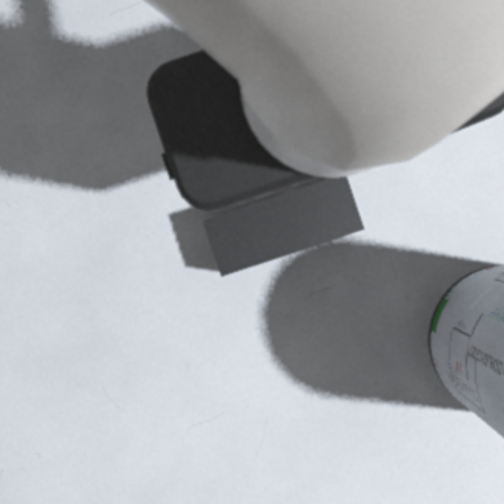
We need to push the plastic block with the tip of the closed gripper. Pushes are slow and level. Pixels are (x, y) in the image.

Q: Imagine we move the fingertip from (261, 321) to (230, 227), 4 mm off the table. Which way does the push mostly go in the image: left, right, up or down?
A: up

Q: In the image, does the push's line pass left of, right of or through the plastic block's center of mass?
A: Left of it

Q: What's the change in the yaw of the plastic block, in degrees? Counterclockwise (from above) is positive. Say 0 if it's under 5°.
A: -37
